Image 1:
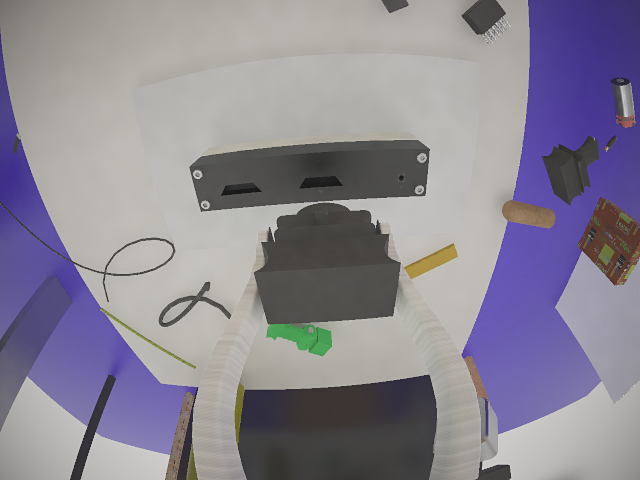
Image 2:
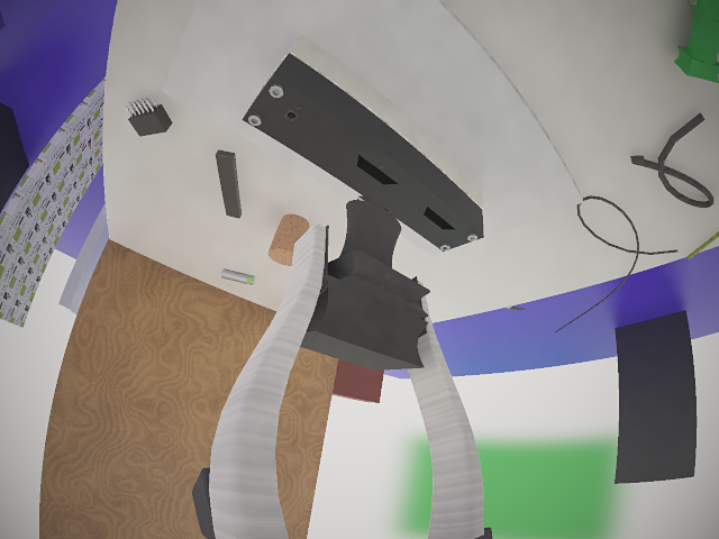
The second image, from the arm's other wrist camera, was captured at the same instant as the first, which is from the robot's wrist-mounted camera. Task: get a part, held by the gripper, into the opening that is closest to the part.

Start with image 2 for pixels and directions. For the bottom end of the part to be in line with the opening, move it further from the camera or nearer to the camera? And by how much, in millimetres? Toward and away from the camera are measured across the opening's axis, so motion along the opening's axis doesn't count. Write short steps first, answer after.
Image 2: tip at [376, 204], opening at [374, 172]
Image 1: tip at [323, 209], opening at [320, 182]
Let g be the gap along the axis, d the offset away from image 2's camera, and s the offset to the right in image 2
s ≈ 3.7 mm
In image 2 it looks 14.2 mm out along the axis: 0.73 g + 0.68 d - 0.01 s = 14.2
In image 1 it looks 15.4 mm out along the axis: 0.37 g - 0.75 d + 0.55 s = 15.4
Solving: g = 24.7 mm, d = -5.6 mm
Final answer: 5.6 mm further
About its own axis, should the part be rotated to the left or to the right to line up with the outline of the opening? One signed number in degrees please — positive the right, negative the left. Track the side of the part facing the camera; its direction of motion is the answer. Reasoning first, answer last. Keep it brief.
Across its tip, its midline runs from [367, 198] to [386, 210]
Matched to the opening, that would run from [367, 198] to [386, 210]
So it's rolled about 0°
Final answer: 0
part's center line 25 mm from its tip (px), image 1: [324, 233]
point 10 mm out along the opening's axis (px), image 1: [321, 188]
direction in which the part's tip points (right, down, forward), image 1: [-0.02, -0.55, 0.84]
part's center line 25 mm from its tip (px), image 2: [369, 251]
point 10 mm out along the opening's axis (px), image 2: [372, 186]
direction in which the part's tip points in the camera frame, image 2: [0.16, -0.88, 0.44]
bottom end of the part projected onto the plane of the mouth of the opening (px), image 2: [383, 166]
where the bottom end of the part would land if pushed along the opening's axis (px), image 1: [321, 191]
